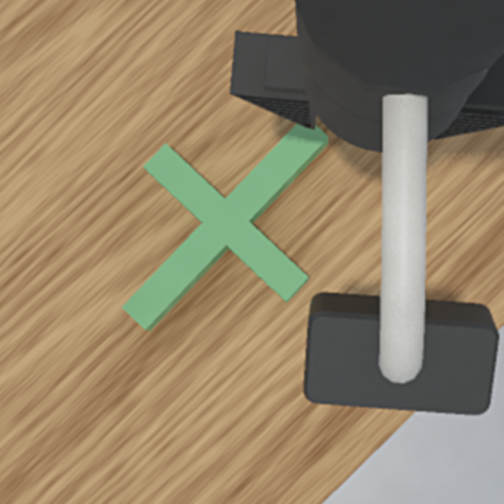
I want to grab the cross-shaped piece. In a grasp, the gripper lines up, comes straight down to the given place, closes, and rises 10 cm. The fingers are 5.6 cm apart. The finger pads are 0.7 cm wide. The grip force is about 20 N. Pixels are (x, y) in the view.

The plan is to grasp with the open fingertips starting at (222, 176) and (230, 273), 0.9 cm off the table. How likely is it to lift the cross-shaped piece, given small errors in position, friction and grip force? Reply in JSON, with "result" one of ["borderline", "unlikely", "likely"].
{"result": "likely"}
